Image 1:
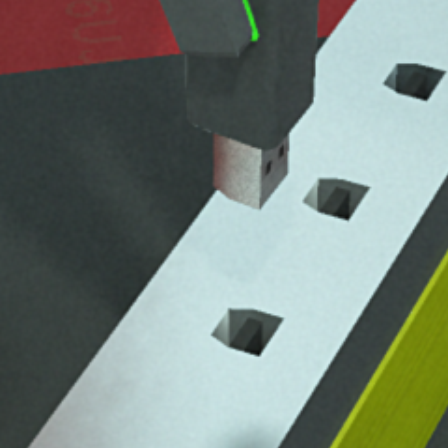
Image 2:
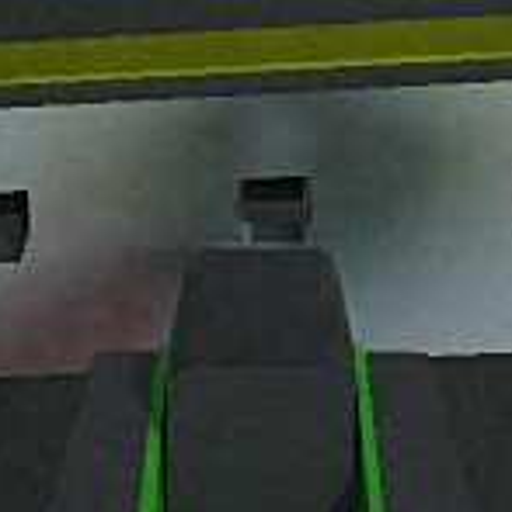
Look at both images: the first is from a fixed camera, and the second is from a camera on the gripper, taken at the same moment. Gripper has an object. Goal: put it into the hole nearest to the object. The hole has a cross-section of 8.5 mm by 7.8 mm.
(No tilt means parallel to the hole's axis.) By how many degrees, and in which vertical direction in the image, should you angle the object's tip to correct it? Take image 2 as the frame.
2° up

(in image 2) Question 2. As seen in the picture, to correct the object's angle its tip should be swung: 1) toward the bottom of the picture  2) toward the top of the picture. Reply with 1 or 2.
2

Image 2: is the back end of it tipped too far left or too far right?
right

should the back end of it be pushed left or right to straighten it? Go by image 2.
left

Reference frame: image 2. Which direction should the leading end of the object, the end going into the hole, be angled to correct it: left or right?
right

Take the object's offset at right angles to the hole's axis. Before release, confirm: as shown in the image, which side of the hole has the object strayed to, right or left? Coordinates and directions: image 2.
Left

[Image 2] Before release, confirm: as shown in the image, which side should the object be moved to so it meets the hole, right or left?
Right
